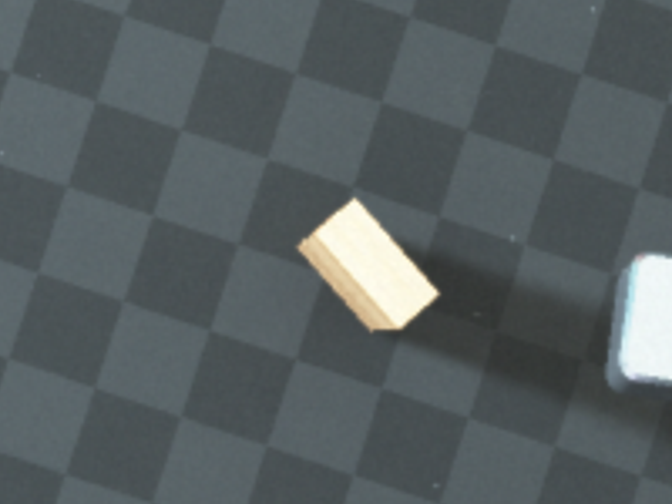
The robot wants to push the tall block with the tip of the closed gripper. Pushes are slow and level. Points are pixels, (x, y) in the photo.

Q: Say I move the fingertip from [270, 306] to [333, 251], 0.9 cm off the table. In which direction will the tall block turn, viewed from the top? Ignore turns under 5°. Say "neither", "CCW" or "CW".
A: CW
